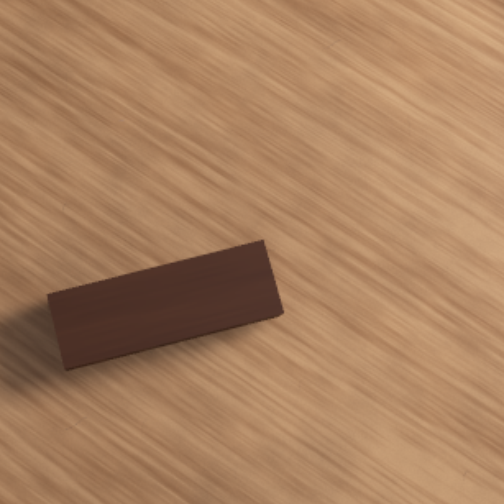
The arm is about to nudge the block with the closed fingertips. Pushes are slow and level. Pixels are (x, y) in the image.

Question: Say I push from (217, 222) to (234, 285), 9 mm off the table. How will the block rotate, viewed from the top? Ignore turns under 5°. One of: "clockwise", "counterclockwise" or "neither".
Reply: clockwise
